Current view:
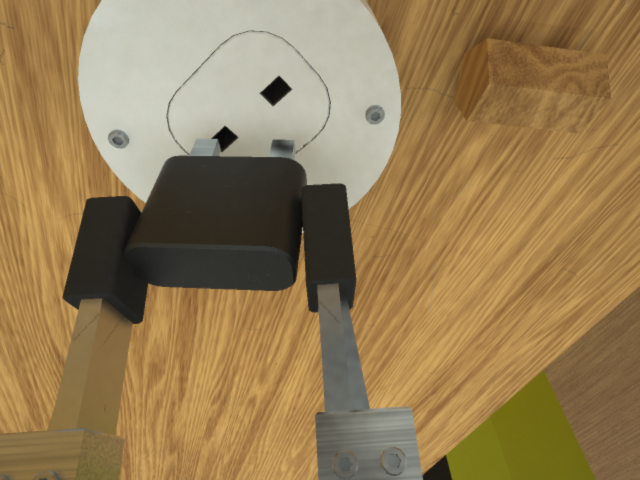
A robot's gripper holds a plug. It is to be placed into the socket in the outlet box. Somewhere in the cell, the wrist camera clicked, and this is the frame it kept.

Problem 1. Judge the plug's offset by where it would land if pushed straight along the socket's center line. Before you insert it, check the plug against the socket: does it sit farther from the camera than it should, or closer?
Farther
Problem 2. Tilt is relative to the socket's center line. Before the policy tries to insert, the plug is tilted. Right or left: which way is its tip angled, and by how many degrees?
Right, 5 degrees
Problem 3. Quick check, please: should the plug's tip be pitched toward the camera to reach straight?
No
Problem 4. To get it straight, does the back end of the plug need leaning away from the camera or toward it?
Toward the camera
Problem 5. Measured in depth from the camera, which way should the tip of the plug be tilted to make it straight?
Away from the camera
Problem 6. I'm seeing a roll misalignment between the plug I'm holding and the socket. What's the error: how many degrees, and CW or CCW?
39° CW
